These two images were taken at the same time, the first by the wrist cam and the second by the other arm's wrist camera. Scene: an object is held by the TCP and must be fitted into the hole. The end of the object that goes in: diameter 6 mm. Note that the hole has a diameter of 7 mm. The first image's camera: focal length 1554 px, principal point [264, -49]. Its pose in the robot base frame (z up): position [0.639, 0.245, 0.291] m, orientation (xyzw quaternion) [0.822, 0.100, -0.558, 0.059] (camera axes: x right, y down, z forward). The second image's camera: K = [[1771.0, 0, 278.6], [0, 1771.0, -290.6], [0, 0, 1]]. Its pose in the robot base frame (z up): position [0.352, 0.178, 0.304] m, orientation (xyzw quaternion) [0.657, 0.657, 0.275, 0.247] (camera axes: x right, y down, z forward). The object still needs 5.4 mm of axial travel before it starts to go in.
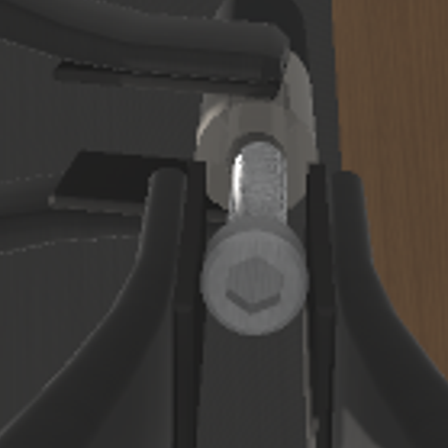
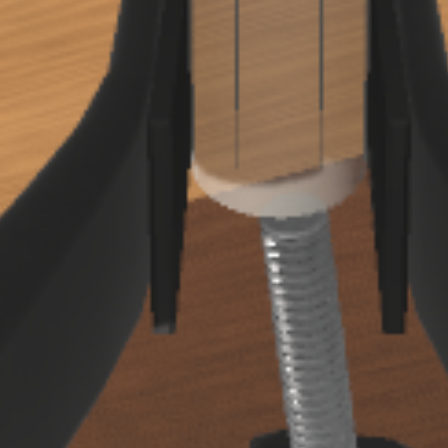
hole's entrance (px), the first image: [256, 160]
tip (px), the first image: [259, 166]
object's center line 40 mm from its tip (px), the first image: [254, 274]
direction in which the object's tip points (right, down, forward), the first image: [0.01, -0.10, 0.99]
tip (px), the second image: [293, 212]
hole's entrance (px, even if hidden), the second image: [279, 161]
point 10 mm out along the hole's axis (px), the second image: [279, 259]
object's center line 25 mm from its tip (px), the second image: [323, 443]
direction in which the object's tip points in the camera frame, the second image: [-0.11, -0.93, -0.36]
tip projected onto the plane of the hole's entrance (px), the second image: [293, 158]
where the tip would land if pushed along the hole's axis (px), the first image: [260, 150]

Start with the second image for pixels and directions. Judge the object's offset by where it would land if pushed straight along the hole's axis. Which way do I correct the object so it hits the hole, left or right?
left

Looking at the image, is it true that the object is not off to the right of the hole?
No

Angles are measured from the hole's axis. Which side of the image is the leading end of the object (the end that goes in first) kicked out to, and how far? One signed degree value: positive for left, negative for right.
6°

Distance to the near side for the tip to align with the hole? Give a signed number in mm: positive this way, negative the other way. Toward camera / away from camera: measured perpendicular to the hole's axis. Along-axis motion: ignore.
0

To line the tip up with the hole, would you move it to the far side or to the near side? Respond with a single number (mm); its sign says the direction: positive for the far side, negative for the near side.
0
